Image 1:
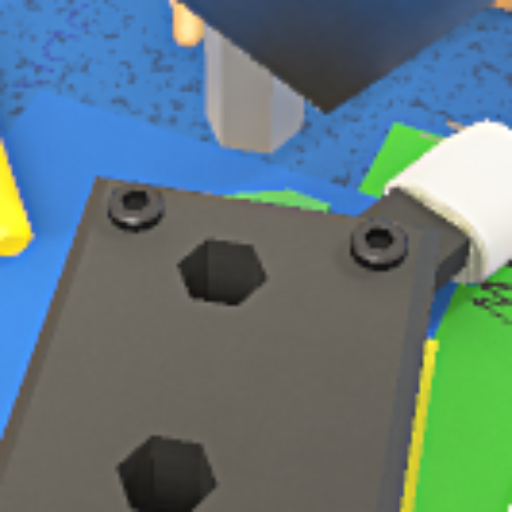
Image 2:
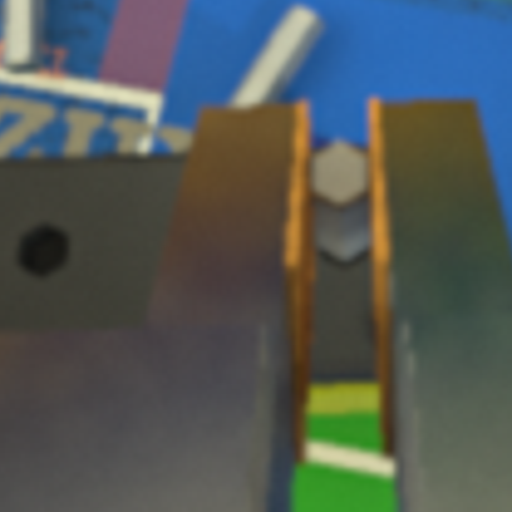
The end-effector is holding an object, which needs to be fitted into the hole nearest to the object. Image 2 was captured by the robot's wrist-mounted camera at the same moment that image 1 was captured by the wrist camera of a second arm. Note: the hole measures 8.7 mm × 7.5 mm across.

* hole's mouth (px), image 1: (222, 271)
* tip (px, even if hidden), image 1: (253, 124)
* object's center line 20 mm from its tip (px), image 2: (342, 198)
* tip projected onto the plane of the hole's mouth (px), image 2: (346, 257)
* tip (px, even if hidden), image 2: (344, 231)
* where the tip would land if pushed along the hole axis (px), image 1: (250, 274)
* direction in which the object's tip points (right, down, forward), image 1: [0.03, 0.72, 0.69]

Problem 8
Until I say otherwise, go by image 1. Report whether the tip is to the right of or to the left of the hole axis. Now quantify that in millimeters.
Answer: 2.6 mm right

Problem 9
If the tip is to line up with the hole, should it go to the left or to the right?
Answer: left
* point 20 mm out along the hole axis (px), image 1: (222, 118)

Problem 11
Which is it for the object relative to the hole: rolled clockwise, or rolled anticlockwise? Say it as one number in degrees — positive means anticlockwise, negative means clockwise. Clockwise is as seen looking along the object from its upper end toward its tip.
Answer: 0
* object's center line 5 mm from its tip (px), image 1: (254, 81)
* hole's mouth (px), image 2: (344, 239)
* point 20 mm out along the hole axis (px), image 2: (342, 211)
